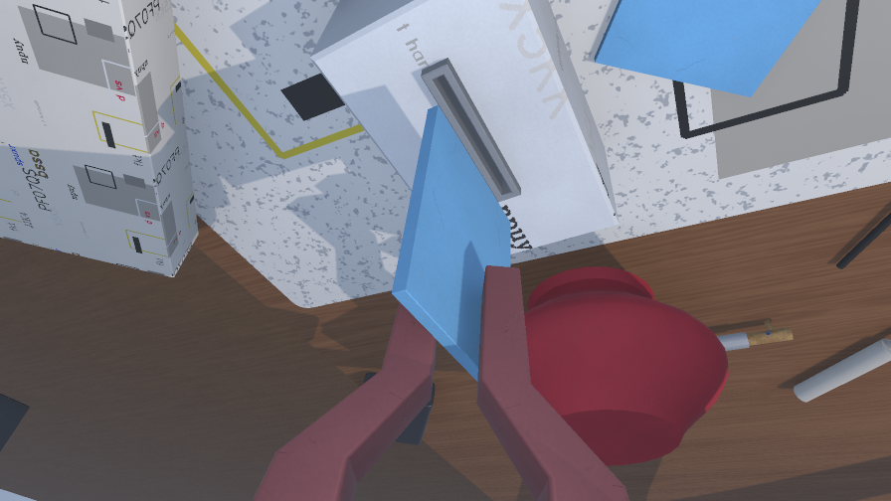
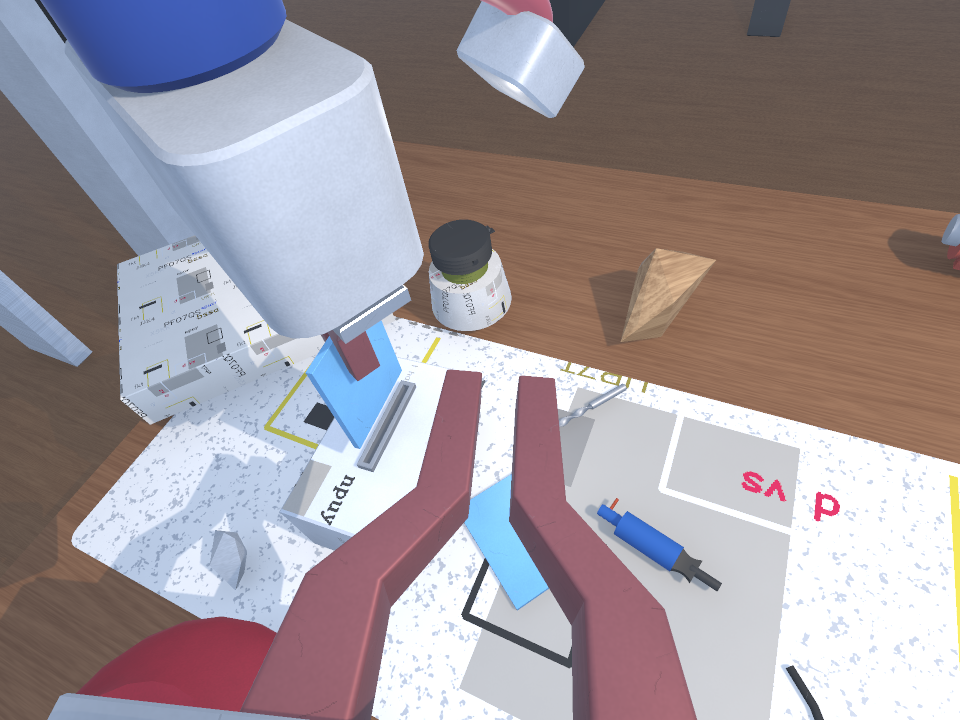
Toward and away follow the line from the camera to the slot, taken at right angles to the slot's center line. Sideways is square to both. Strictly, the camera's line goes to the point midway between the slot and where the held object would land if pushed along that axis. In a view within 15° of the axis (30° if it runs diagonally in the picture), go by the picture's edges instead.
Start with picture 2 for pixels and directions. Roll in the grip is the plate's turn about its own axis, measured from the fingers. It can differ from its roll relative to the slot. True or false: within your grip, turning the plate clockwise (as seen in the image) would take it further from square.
False
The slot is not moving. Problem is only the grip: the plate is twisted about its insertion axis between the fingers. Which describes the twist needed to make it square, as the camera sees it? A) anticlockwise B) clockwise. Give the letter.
B
